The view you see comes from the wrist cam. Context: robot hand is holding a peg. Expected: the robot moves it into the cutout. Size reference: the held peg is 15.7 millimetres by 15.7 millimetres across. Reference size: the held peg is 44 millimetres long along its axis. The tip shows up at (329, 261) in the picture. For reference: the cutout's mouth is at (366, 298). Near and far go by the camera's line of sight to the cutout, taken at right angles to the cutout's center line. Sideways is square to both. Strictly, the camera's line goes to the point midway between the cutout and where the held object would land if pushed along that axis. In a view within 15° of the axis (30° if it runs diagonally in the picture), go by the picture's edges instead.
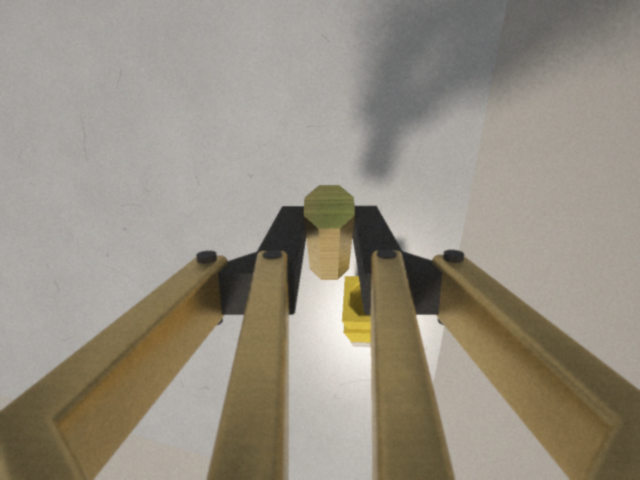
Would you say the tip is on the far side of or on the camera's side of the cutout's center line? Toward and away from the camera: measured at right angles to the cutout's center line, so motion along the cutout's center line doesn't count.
Far side
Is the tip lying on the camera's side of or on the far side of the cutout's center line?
Far side
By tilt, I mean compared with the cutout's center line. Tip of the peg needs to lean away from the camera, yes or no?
No
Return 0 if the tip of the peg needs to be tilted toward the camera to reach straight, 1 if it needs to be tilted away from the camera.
0
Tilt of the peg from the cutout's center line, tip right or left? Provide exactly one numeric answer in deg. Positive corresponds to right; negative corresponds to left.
-11.7
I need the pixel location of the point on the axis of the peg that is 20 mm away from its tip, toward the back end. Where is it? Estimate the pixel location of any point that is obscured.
(329, 240)
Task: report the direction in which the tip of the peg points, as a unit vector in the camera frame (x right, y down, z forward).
[0.02, 0.44, 0.90]
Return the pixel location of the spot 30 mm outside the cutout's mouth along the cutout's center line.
(355, 276)
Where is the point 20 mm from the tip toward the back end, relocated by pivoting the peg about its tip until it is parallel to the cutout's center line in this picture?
(316, 240)
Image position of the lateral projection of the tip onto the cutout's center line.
(350, 266)
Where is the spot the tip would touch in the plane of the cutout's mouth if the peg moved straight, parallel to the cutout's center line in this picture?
(348, 294)
